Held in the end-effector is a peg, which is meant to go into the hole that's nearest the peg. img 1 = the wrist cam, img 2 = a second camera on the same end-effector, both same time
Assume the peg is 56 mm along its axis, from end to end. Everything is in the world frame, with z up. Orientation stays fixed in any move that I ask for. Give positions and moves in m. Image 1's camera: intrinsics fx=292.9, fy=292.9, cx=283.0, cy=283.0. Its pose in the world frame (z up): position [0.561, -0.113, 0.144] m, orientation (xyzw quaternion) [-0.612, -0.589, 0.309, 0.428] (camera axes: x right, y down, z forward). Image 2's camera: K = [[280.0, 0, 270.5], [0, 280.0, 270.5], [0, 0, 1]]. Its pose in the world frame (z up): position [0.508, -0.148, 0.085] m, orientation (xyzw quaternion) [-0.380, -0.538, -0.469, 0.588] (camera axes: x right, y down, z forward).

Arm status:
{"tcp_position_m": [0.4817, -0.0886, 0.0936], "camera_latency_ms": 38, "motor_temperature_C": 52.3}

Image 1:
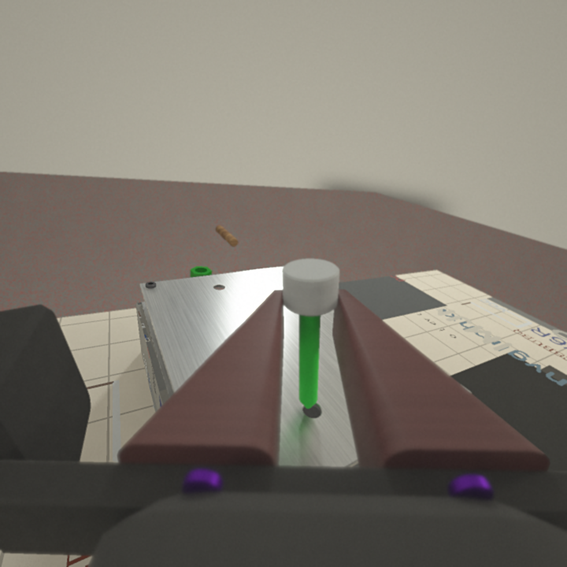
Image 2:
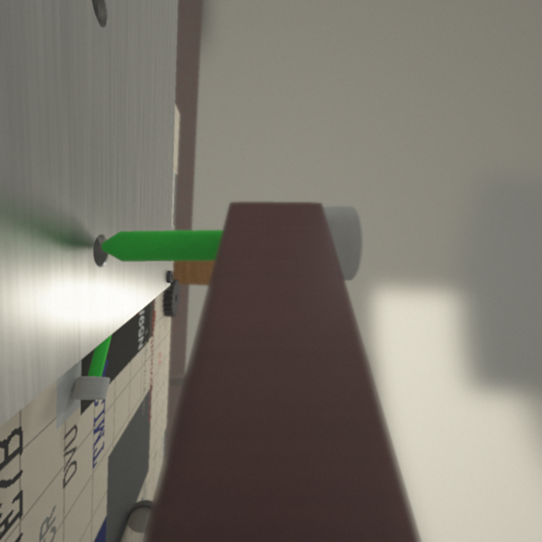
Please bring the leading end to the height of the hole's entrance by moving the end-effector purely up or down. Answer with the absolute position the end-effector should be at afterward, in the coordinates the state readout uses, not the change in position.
[0.4817, -0.0886, 0.0923]
